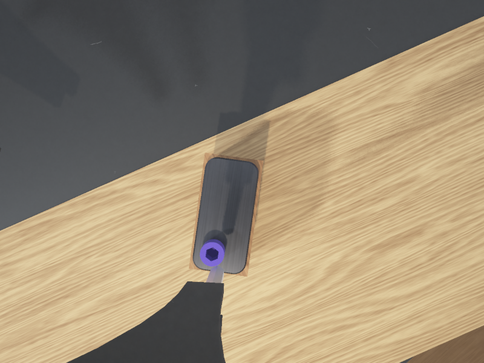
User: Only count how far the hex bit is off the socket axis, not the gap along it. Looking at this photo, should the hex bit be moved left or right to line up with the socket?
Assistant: It should be moved left.

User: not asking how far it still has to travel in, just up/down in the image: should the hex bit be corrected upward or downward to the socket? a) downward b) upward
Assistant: b

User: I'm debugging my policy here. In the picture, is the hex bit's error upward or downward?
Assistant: Downward
